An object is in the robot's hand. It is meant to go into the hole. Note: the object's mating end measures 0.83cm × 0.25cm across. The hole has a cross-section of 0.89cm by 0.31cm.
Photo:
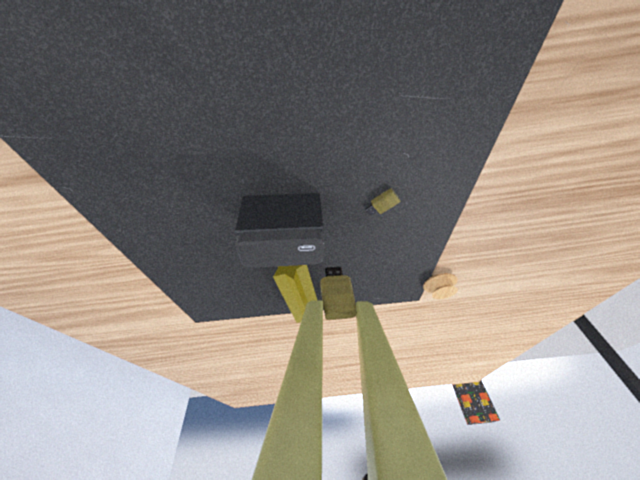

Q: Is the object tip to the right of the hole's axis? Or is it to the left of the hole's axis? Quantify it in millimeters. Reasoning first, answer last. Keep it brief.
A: Leading end at [333, 268], hole at [306, 248]
Gap along the axis ≈ 30.5 mm
Pushed straight in, it lands at [327, 224]
Its miss has a component of 22.5 px right
Scale that way ≈ 1.68 px/mm
Offset = 22.5 / 1.68 = 13.4 mm
So: right, 13.4 mm
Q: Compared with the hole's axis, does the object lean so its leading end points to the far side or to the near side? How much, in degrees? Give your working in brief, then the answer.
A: If it were straight, the object would be seen about 54° from end-on
It's seen about 55° from end-on
Its tail end leans 55 - 54 = 1° to the far side, so its leading end points to the near side
So: near side, 1°
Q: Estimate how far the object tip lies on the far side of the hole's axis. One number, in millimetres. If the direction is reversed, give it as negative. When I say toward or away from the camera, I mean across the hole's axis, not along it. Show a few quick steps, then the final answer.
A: Leading end at [333, 268], hole at [306, 248]
Gap along the axis ≈ 30.5 mm
Pushed straight in, it lands at [327, 224]
Its miss has a component of 21.8 px to the near side
Scale that way ≈ 1.15 px/mm
Offset = 21.8 / 1.15 = 19.0 mm
So: -19.0
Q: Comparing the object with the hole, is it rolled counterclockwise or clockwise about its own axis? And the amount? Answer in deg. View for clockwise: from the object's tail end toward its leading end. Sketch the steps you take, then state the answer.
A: Across its leading end, its midline runs from [324, 268] to [341, 267]
Matched to the hole, that would run from [324, 268] to [341, 267]
So it's rolled about 0°
So: 0°
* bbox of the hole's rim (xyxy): [299, 246, 313, 250]
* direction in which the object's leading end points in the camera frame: [-0.10, -0.73, 0.67]
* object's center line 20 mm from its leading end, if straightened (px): [338, 306]
